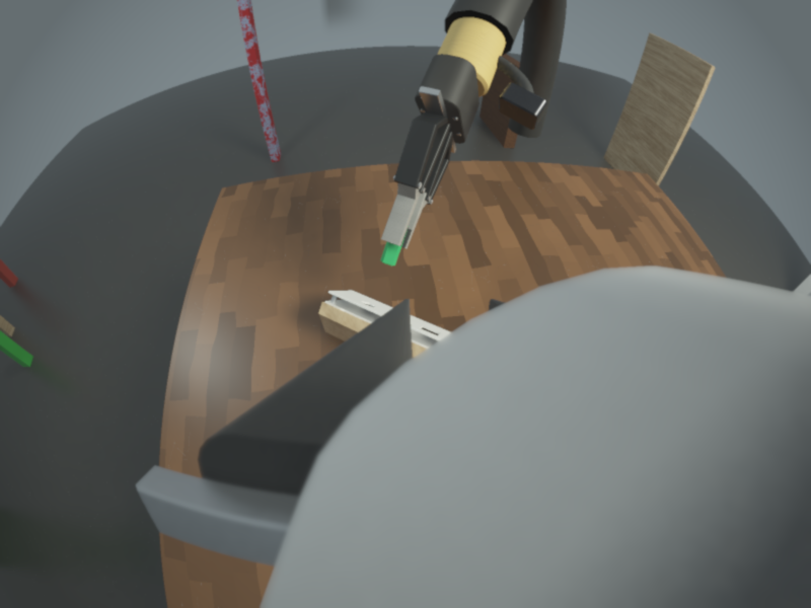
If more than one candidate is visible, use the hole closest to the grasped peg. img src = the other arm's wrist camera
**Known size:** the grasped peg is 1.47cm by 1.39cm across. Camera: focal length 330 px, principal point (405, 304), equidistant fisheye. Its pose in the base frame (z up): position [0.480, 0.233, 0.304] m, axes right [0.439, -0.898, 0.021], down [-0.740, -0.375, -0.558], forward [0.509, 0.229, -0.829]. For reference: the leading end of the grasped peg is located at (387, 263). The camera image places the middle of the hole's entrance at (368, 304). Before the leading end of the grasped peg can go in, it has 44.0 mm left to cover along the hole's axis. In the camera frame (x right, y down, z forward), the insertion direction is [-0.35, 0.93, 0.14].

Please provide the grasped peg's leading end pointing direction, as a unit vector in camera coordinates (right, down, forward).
[-0.32, 0.92, 0.21]
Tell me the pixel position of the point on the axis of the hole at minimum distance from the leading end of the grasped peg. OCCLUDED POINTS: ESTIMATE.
(384, 262)
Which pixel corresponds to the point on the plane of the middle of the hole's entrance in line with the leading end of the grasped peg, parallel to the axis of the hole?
(371, 307)
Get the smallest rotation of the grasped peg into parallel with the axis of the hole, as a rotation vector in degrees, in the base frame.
[0, 4, 0]
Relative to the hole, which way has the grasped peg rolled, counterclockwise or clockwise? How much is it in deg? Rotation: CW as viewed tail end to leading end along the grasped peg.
Can't tell exactly from this view: somewhere between 24° clockwise and 7° counterclockwise. A closer look or another angle would help.
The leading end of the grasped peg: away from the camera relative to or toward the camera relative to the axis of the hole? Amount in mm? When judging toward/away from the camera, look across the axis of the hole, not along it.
Unclear from this view: probably between 24.0 mm toward and 1.0 mm toward. I'd look again from closer, or from another side.
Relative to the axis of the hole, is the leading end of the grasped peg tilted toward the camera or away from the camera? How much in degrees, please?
away, 4°
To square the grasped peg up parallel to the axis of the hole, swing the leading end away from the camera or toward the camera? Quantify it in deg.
toward, 4°
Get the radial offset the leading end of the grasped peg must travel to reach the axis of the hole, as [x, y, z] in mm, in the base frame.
[5.5, 6.5, -6.6]
